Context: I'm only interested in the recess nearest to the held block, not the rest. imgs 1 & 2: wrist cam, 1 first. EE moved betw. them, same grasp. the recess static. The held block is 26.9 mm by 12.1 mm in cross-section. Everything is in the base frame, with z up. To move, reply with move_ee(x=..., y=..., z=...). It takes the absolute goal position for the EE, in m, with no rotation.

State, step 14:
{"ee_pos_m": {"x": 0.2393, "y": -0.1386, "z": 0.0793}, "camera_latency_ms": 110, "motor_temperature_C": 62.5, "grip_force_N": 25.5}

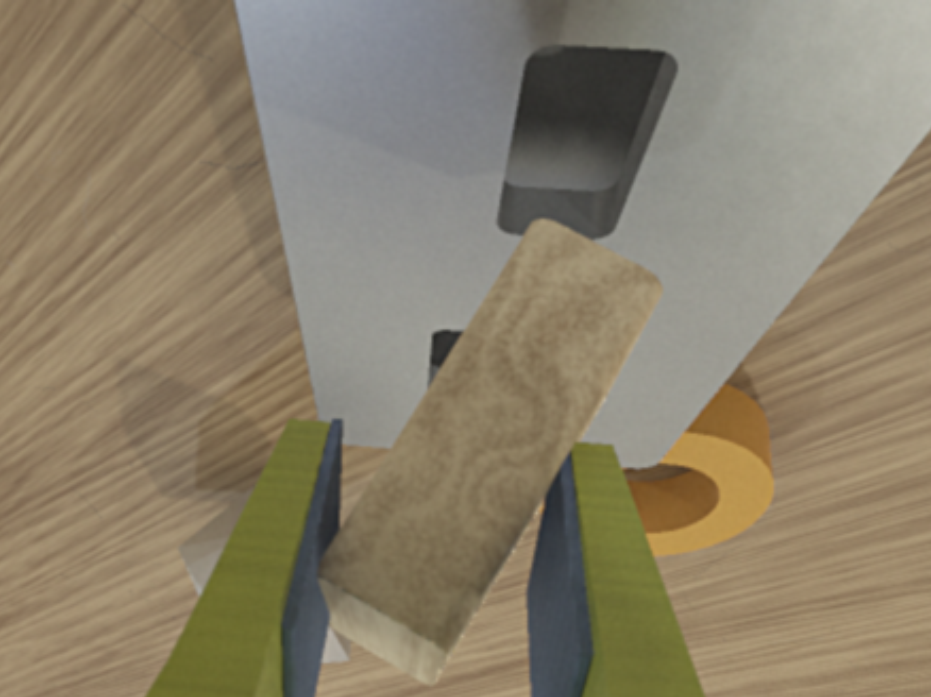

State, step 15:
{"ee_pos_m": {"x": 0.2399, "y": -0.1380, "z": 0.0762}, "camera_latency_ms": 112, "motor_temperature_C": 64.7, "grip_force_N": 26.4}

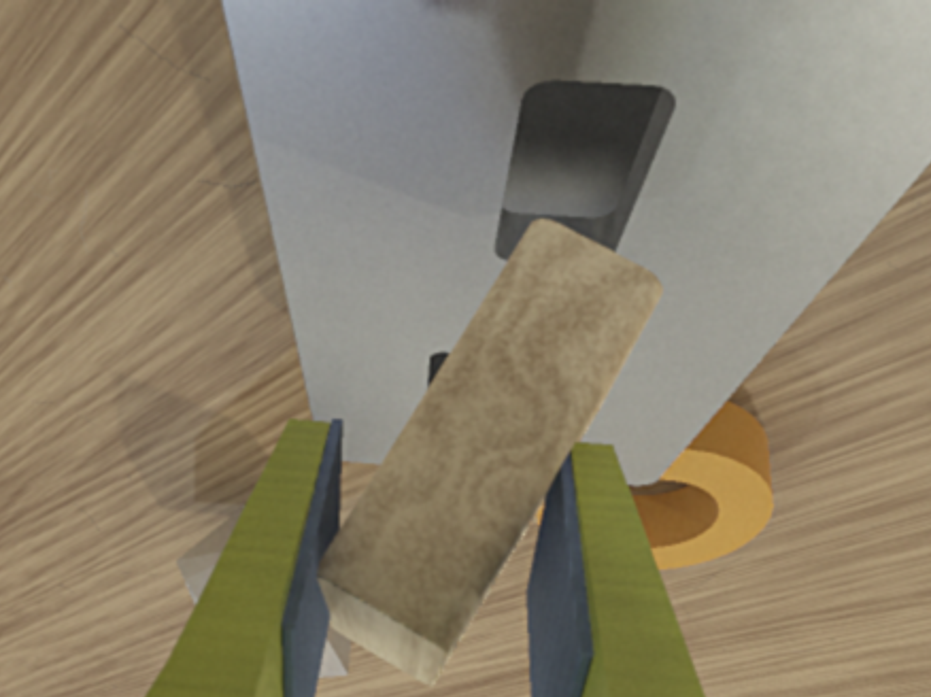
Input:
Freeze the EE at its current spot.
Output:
move_ee(x=0.2399, y=-0.1380, z=0.0762)

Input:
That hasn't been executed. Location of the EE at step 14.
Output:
{"x": 0.2393, "y": -0.1386, "z": 0.0793}
